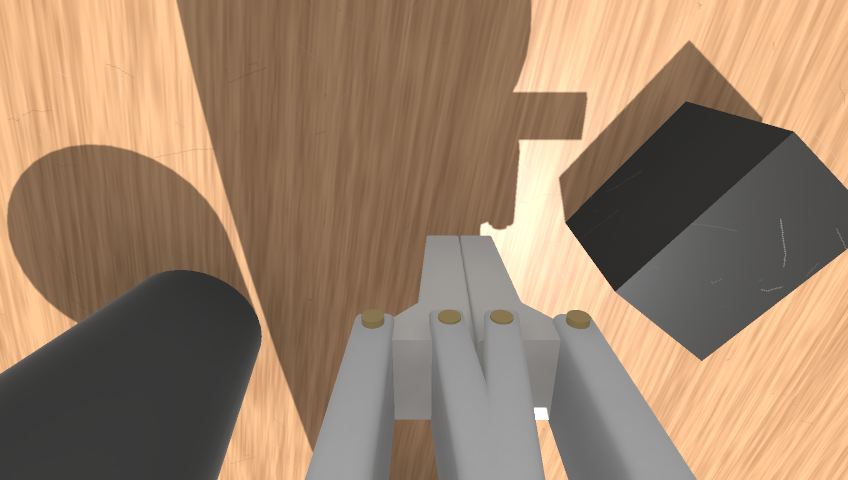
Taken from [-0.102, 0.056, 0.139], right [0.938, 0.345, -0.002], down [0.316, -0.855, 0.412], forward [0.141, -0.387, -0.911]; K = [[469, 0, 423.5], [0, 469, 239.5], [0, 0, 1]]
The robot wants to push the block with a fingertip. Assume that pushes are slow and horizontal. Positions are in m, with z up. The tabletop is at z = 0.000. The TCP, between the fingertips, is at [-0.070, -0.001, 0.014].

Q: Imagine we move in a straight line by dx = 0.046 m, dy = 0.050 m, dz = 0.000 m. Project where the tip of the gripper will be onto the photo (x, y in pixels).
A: [685, 164]

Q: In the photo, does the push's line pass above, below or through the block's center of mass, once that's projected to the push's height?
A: Above it

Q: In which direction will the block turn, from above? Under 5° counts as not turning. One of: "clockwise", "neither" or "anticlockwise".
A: clockwise
